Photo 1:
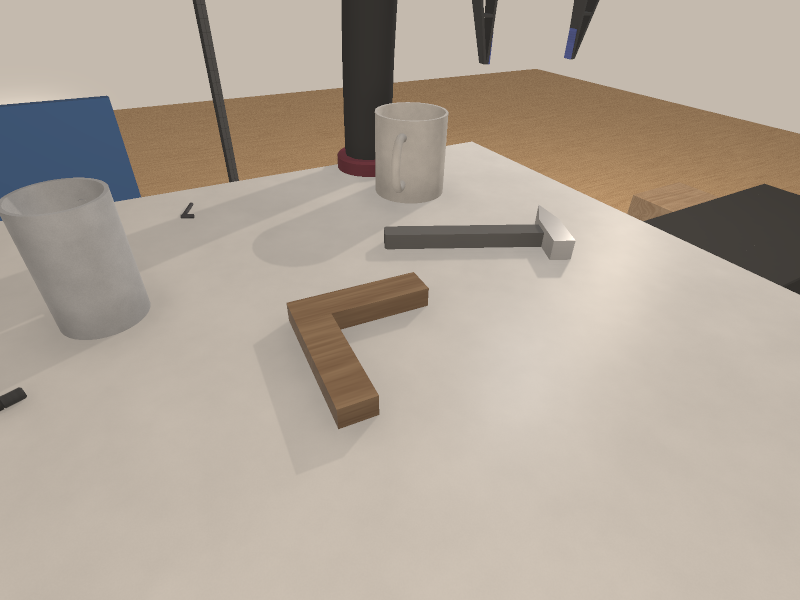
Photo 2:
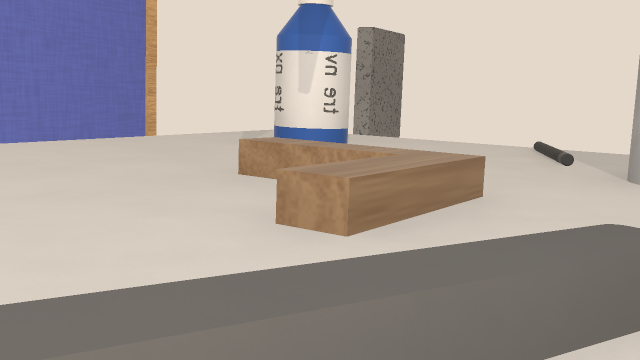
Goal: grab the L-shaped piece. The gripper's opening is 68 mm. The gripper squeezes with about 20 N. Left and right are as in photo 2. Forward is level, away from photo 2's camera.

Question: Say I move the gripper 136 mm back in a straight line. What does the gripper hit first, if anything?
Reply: Nothing
